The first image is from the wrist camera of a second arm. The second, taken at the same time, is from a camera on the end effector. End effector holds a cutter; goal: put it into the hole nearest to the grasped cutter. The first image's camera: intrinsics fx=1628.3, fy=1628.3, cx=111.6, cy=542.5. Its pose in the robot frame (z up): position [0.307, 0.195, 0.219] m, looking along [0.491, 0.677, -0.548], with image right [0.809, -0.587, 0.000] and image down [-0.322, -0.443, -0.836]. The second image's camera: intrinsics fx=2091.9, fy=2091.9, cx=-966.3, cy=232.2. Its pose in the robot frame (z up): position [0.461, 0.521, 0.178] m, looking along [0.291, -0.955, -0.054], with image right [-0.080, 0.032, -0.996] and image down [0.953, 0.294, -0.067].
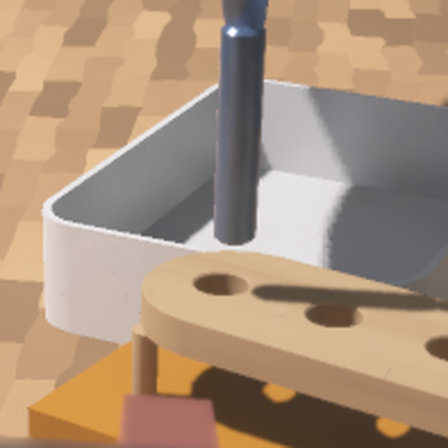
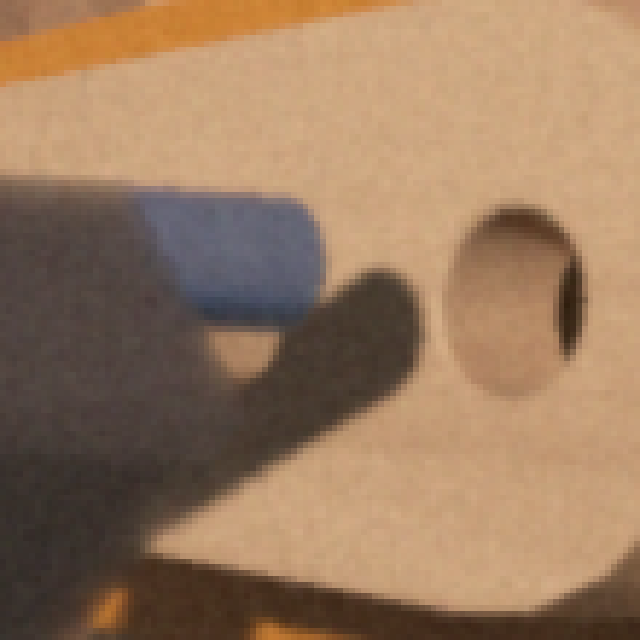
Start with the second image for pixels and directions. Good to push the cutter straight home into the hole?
Not yet. Move the cutter 1.2 mm down in the image and 3.2 mm toward the camera. Then slide it straight in.
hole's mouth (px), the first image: (221, 283)
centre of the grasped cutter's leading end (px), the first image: (234, 239)
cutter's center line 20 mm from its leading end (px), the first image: (239, 133)
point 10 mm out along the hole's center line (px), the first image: (223, 233)
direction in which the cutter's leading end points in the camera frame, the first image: [0.00, 0.84, 0.55]
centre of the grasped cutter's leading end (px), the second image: (290, 265)
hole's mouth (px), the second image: (505, 302)
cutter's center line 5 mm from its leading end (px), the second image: (204, 259)
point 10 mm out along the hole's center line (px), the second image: (330, 290)
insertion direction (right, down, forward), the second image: [1.00, 0.07, 0.05]
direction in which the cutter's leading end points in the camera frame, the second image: [1.00, 0.07, 0.05]
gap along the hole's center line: 10.2 mm
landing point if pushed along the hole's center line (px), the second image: (463, 277)
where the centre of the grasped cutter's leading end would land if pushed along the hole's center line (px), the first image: (232, 289)

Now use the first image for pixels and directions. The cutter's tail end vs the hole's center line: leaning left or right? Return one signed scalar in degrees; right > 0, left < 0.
0
